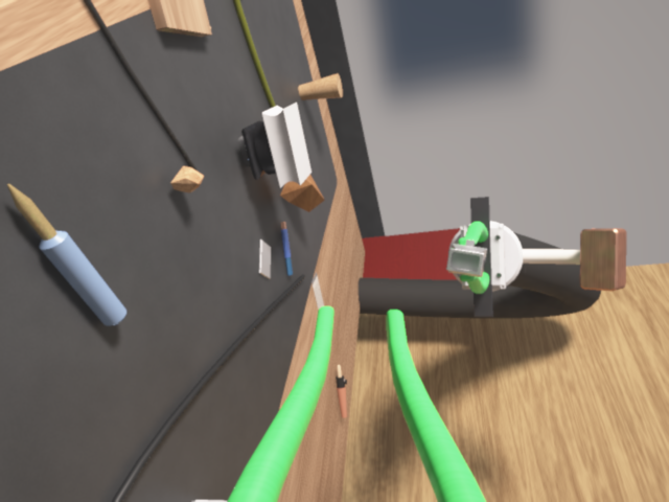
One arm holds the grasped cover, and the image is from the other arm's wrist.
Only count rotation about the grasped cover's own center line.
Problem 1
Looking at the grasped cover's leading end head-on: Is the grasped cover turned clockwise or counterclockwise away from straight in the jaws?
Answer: clockwise
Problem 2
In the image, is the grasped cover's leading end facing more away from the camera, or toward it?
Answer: toward
